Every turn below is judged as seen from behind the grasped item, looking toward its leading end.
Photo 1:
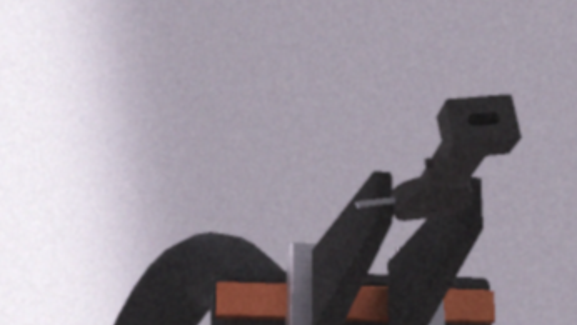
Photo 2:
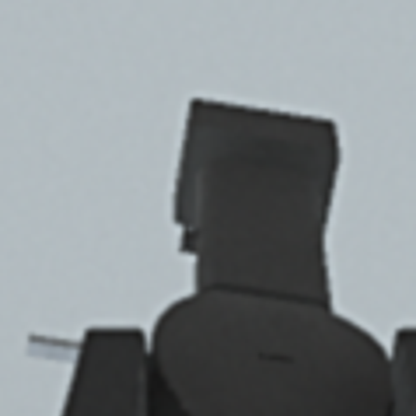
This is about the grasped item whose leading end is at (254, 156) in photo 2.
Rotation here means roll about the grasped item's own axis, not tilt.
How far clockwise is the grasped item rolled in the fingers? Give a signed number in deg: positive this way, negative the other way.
+10
